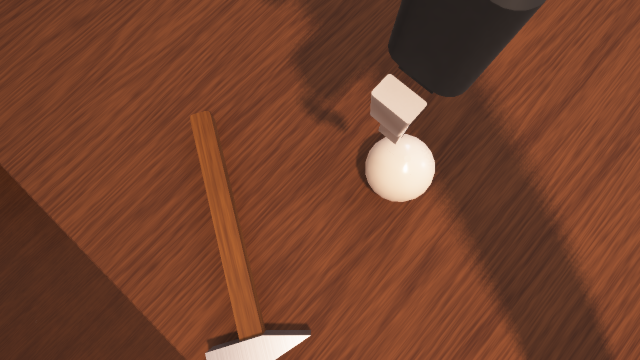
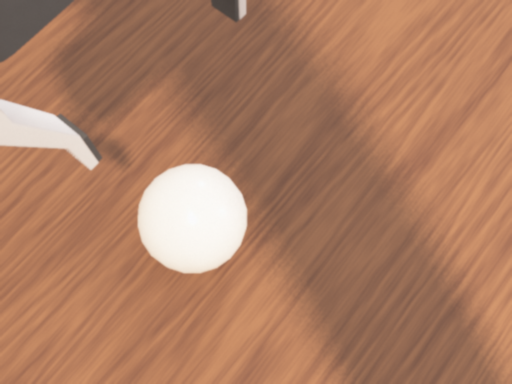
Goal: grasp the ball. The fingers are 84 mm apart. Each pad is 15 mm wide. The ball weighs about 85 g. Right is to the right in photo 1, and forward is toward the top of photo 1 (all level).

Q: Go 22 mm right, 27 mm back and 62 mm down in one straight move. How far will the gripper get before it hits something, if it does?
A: All the way
